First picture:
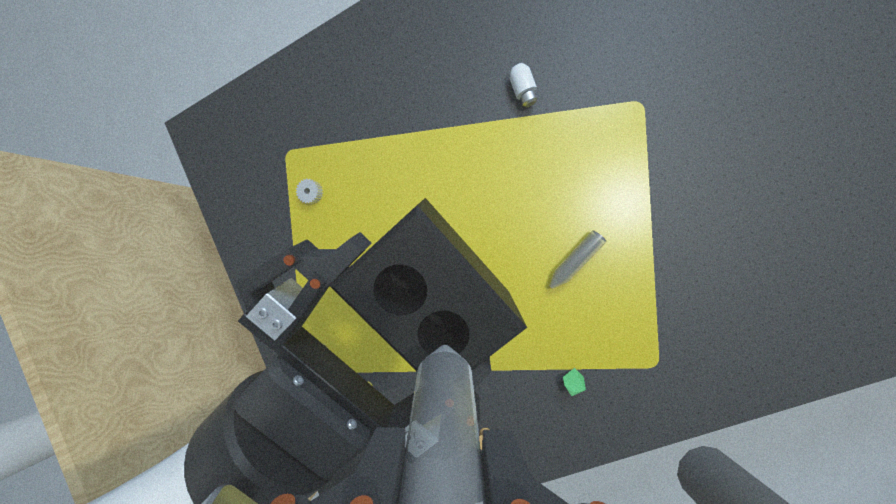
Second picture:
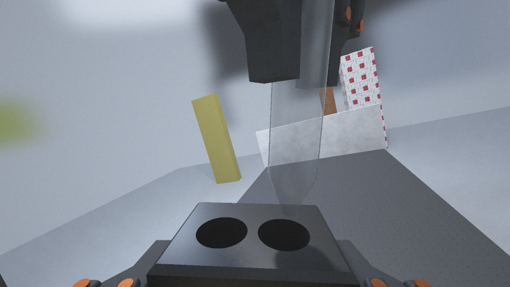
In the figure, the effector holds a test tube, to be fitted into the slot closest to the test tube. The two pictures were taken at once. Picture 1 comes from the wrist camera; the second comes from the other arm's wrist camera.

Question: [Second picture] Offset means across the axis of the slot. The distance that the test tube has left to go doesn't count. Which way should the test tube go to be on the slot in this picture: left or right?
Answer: left
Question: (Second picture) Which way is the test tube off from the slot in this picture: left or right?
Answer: right
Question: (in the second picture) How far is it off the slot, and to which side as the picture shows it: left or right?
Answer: 2.2 mm to the right
